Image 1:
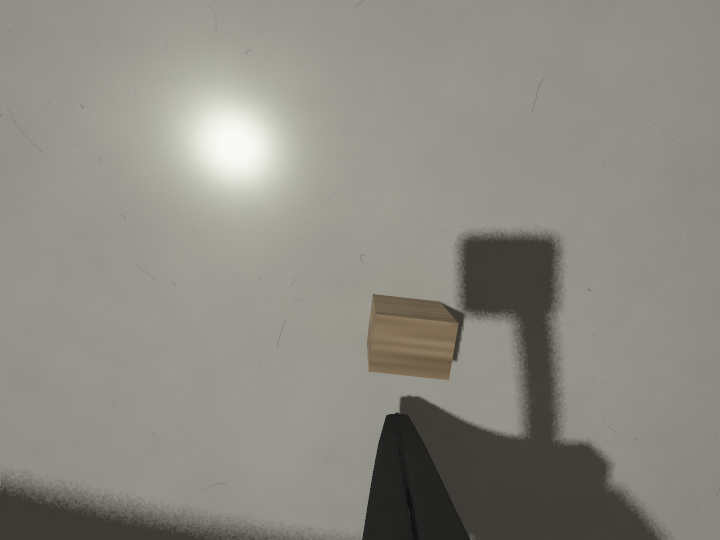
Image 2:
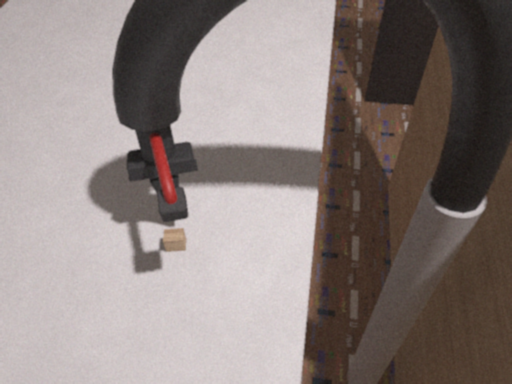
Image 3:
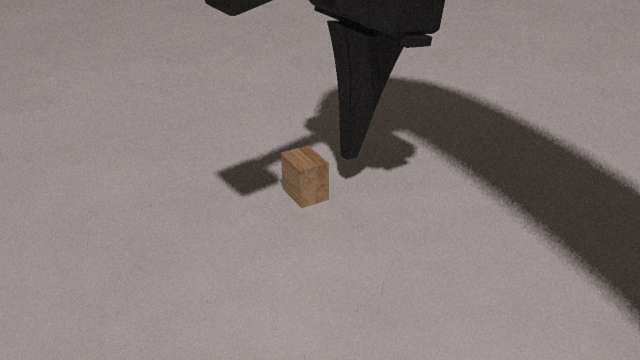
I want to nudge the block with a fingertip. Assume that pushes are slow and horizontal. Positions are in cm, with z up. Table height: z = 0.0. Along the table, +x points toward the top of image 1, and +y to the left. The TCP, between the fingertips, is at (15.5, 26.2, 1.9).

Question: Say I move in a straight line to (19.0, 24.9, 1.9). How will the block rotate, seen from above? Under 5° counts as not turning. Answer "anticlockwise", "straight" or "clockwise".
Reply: anticlockwise
